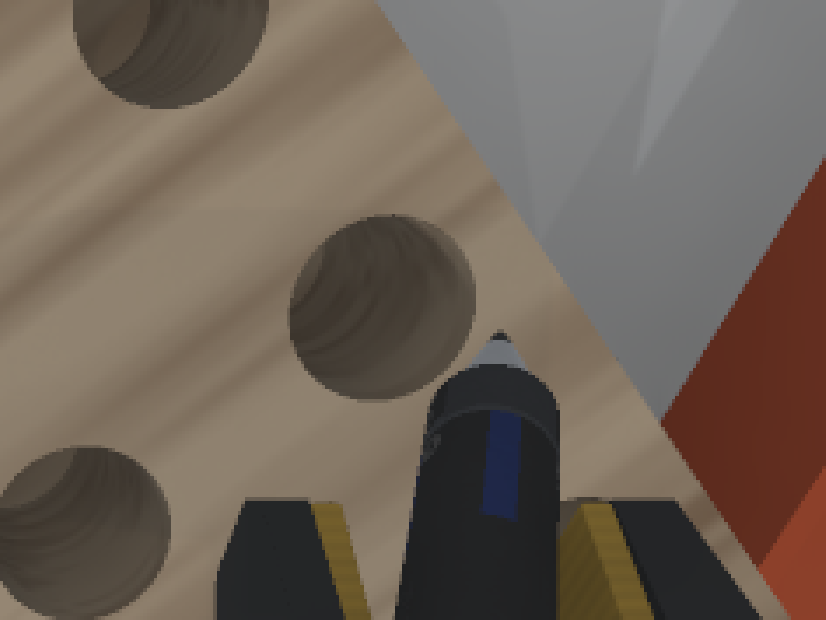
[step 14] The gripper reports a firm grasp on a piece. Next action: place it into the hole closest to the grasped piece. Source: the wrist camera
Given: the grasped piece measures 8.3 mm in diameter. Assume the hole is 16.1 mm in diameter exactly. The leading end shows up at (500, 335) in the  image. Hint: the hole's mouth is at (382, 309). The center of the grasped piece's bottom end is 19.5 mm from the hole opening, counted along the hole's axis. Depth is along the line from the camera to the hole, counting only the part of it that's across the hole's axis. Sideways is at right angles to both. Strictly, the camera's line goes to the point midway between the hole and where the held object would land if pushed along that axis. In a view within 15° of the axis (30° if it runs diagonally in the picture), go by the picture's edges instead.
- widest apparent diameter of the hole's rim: 197 px
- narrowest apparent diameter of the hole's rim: 176 px
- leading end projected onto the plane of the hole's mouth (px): (399, 294)
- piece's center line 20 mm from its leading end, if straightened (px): (638, 392)
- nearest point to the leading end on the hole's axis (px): (481, 353)
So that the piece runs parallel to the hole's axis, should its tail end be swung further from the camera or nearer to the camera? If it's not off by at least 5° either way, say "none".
further
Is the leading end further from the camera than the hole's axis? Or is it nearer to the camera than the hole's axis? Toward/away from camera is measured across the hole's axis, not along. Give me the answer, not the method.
further
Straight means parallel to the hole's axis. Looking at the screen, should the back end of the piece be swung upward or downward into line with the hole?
upward
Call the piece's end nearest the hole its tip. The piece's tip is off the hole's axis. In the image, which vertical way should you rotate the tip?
Down
